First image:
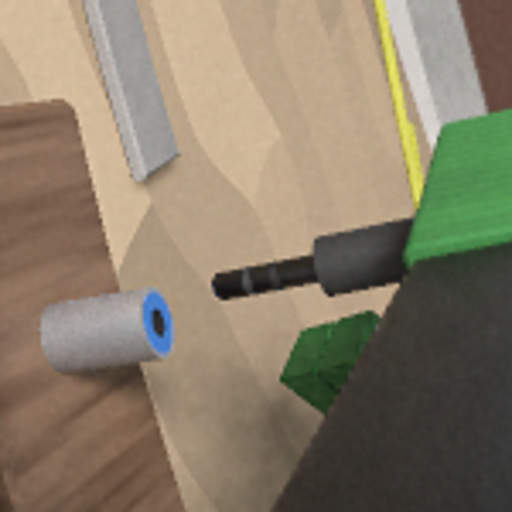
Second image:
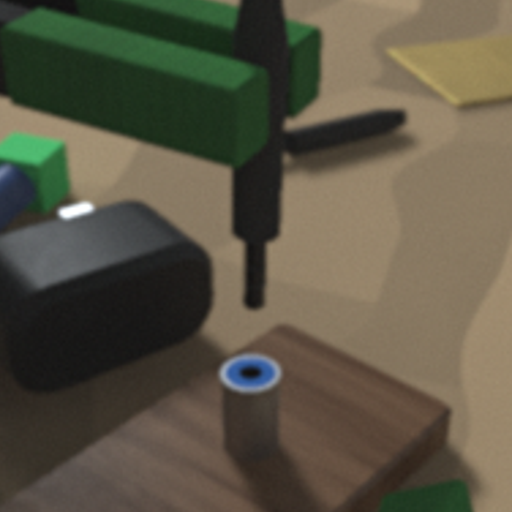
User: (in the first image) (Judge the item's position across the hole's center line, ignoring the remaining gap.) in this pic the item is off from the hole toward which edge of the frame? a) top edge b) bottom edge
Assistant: a

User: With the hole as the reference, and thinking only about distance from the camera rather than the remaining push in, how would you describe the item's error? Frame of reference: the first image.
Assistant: Closer to the camera than the target

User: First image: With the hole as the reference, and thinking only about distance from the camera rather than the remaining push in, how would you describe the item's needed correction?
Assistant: Further from the camera

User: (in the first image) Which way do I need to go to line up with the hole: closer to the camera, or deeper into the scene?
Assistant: Deeper into the scene.

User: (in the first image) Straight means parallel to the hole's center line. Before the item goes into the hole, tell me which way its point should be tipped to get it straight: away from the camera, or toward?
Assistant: Away

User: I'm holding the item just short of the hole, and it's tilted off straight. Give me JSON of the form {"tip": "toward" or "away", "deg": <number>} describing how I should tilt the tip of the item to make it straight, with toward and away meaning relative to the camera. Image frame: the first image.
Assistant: {"tip": "away", "deg": 2}
